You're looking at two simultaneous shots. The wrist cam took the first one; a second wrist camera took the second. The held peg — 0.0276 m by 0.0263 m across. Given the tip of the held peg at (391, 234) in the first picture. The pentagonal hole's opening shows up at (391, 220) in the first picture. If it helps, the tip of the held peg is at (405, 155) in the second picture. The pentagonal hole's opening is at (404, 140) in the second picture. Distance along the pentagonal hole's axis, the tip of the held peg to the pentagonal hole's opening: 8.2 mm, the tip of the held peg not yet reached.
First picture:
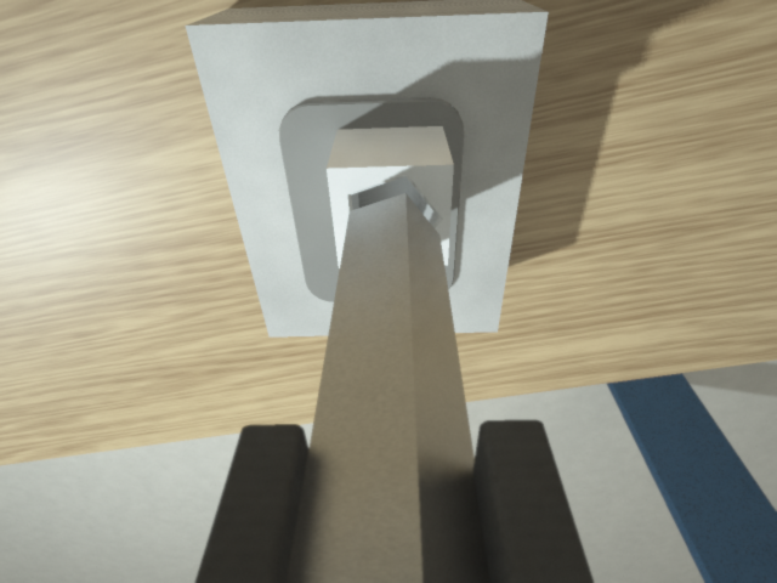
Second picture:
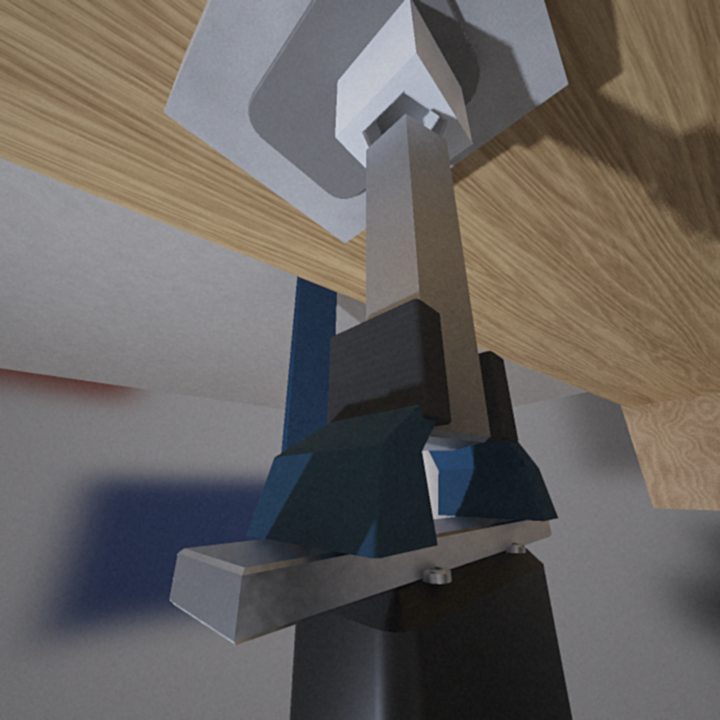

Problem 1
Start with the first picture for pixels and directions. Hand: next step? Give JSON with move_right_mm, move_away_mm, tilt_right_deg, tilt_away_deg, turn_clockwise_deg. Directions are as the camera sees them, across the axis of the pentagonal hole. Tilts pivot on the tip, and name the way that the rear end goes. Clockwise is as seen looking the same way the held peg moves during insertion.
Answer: {"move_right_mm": 0.2, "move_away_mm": 0.0, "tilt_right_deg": 1, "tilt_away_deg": 0, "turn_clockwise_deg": 0}
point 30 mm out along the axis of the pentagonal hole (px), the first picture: (392, 276)
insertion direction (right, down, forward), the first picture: [0.00, -0.61, 0.79]
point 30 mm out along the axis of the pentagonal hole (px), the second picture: (409, 200)
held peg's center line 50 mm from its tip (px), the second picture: (413, 268)
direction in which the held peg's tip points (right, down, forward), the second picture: [0.01, -0.92, 0.38]
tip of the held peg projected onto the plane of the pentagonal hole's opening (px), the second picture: (404, 140)
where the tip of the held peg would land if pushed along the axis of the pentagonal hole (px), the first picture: (391, 220)

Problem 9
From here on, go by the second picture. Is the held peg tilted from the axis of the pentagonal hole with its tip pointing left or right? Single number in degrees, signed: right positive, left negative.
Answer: 0

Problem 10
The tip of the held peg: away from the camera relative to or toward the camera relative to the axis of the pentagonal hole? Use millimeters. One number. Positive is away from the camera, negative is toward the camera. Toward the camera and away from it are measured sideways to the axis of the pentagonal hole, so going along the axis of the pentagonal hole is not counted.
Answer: 0
